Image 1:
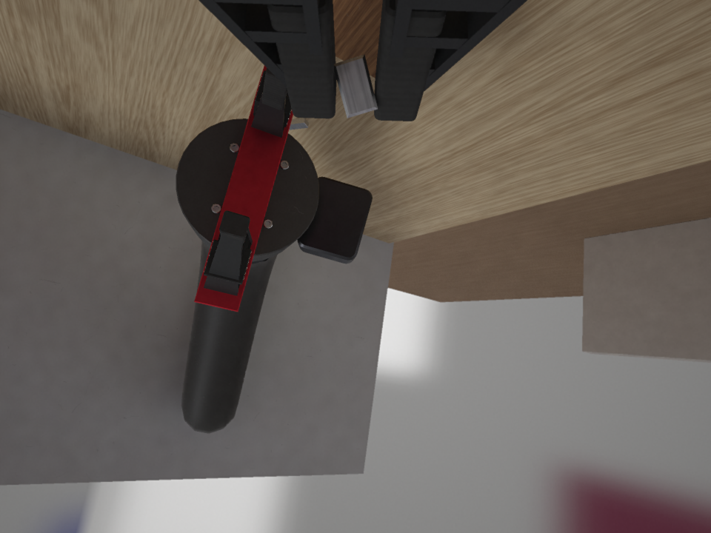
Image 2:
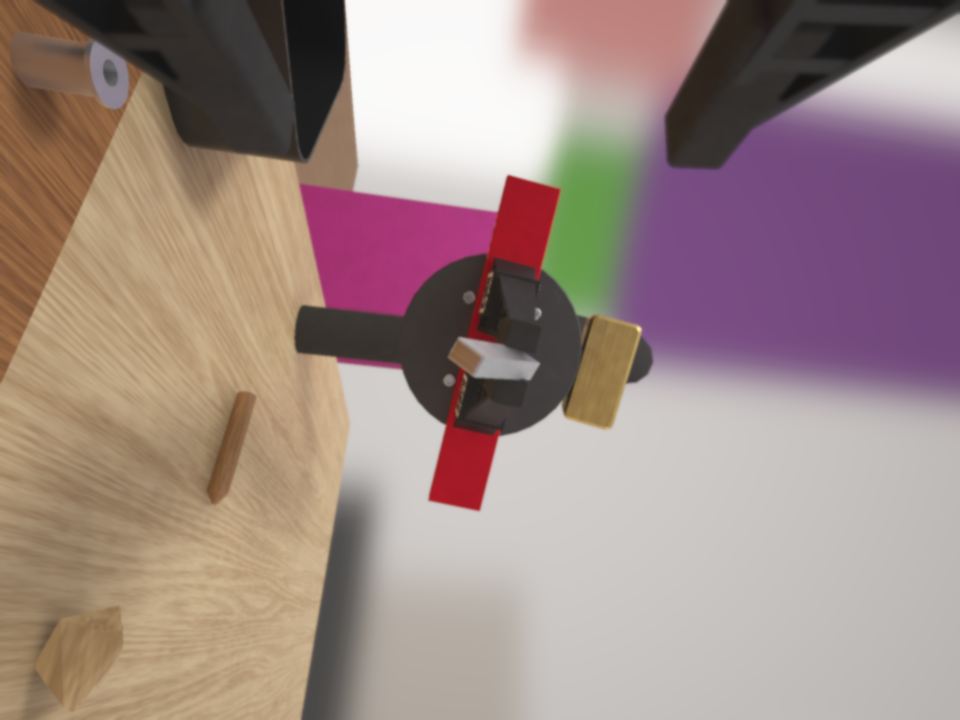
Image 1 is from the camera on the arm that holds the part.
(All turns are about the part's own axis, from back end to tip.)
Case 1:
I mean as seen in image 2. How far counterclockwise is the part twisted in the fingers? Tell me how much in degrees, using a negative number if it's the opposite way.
-18
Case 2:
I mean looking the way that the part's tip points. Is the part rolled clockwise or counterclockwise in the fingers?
Counterclockwise
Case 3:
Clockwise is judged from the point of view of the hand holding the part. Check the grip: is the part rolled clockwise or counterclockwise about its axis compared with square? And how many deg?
Counterclockwise, 18 degrees
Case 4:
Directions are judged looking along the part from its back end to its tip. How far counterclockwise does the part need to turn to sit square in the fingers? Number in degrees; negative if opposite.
-18
